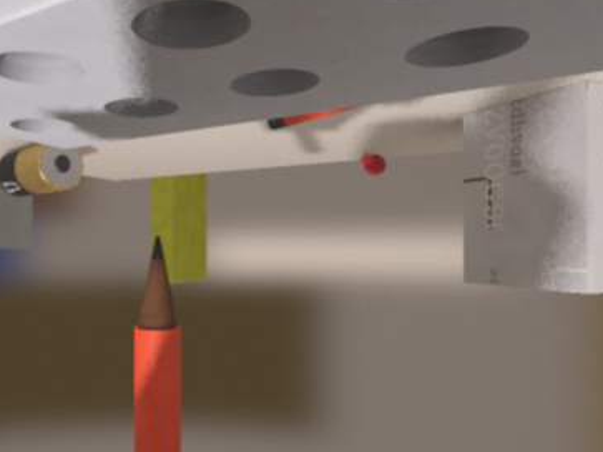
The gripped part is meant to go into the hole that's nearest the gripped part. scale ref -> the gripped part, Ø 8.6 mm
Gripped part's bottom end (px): (157,236)
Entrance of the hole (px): (141,108)
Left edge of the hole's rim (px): (104,108)
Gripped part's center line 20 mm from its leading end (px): (157,346)
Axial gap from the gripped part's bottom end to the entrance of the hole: 23.5 mm
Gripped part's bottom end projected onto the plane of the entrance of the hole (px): (157,106)
